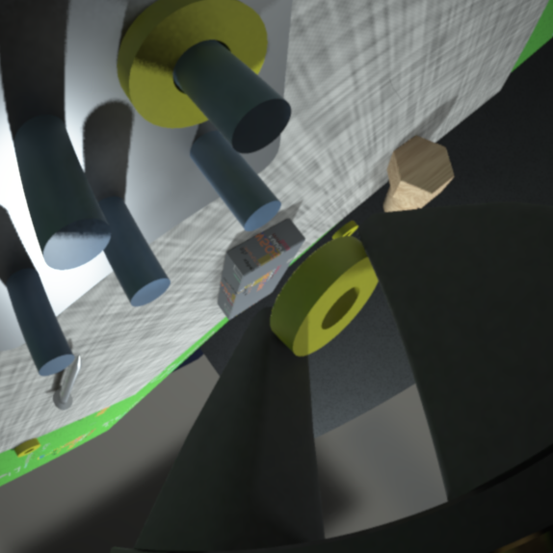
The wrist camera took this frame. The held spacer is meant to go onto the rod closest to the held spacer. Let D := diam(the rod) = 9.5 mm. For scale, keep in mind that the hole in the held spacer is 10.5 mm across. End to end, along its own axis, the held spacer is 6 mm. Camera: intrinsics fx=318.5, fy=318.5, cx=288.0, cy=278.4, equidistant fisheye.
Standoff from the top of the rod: 19 mm

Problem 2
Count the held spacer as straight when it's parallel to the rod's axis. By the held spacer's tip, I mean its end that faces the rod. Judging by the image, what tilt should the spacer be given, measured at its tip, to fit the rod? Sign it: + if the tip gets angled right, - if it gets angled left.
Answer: 10°

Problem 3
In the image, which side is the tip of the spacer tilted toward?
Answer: Left
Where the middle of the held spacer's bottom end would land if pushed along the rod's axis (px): (262, 217)
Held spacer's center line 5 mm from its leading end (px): (335, 303)

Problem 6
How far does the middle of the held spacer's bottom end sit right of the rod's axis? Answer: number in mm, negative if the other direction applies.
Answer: 0

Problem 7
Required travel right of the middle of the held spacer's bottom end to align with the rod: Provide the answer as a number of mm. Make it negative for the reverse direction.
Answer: 0
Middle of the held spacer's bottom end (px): (317, 287)
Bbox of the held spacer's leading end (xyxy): [269, 235, 358, 334]

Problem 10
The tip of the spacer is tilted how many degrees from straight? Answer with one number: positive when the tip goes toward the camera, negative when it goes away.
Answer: -18°
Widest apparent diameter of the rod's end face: 45 px
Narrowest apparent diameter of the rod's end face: 16 px
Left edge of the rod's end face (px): (245, 230)
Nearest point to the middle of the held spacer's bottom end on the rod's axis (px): (318, 287)
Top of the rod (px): (263, 216)
